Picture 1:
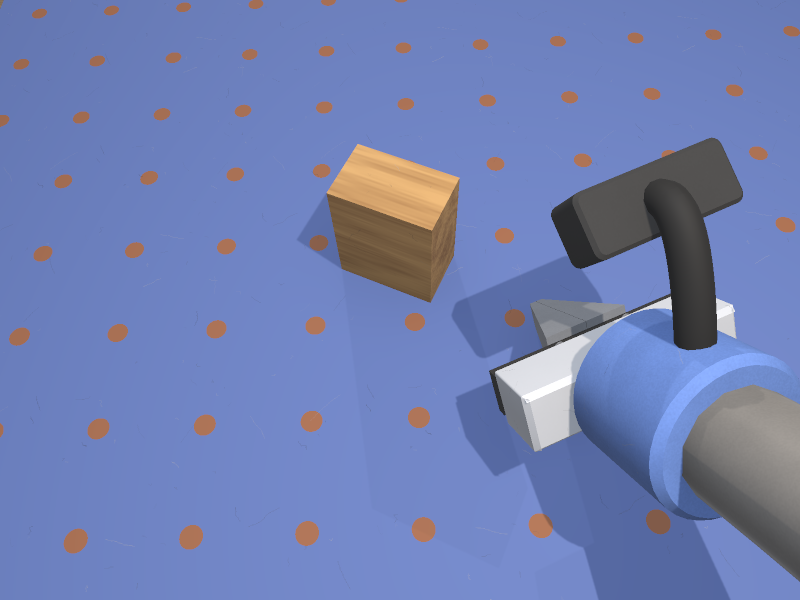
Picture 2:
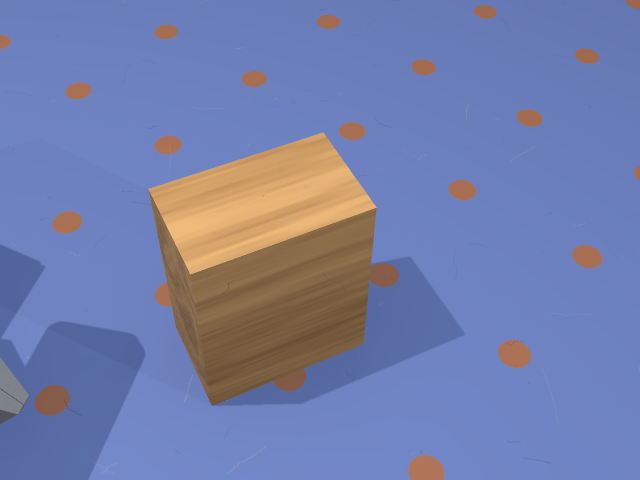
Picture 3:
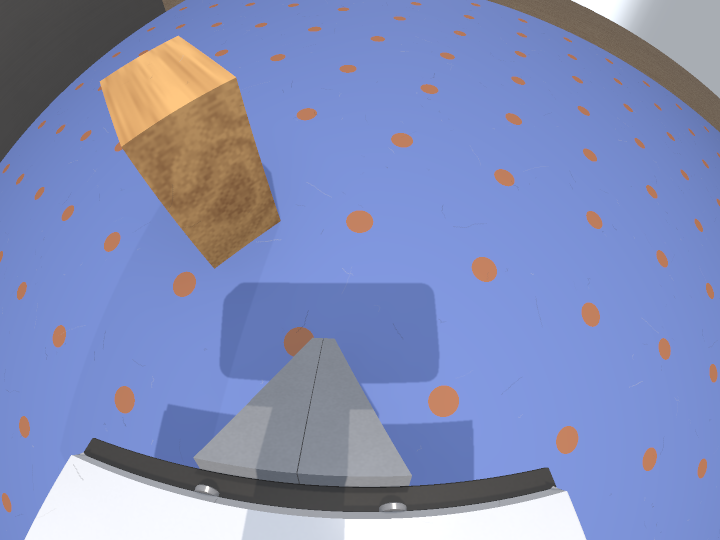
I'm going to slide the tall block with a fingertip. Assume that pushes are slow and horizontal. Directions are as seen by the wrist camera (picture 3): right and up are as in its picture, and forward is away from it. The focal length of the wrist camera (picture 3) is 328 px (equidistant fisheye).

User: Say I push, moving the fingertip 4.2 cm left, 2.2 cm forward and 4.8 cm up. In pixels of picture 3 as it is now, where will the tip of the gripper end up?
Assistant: (228, 217)

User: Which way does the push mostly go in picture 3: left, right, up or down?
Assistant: up

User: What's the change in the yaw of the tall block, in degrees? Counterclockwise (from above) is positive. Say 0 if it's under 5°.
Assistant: 0
